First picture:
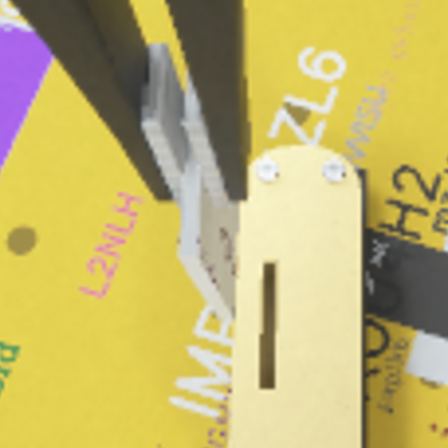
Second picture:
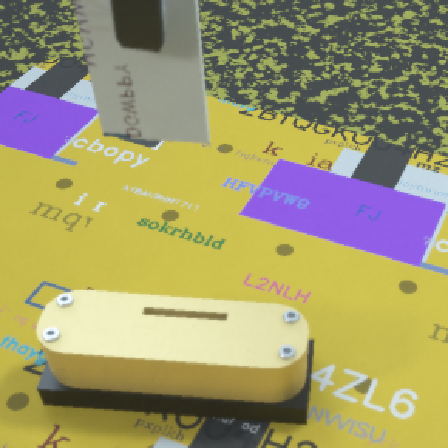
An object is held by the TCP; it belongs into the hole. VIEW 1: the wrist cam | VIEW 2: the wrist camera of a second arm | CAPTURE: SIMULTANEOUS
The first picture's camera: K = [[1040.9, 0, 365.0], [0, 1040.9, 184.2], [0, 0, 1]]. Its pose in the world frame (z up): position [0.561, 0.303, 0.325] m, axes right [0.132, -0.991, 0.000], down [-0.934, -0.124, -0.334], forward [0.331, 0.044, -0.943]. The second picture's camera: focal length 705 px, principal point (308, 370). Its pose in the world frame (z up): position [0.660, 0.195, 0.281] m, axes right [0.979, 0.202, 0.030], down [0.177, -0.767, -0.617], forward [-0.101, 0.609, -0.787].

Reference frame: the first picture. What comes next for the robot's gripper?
It's lined up and straight, so push it straight in.
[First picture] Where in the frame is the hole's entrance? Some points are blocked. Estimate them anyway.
(268, 323)
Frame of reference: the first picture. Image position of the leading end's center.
(231, 235)
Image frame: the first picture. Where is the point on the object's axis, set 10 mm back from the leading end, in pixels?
(221, 213)
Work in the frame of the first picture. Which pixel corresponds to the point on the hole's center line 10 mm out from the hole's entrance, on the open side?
(263, 312)
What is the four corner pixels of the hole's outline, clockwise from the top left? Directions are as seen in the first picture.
(262, 261), (278, 261), (274, 389), (258, 389)
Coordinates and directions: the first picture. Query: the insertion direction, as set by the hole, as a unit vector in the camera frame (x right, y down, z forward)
[0.00, 0.33, 0.94]
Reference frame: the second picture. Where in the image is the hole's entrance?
(184, 313)
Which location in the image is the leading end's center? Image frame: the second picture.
(156, 137)
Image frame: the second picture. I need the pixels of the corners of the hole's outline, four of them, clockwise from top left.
(143, 307), (227, 313), (226, 320), (141, 314)
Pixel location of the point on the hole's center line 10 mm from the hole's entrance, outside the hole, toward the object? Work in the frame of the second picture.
(181, 289)
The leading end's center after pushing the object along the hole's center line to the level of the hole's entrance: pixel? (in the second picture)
(184, 313)
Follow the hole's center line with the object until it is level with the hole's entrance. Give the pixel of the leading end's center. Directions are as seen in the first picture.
(268, 323)
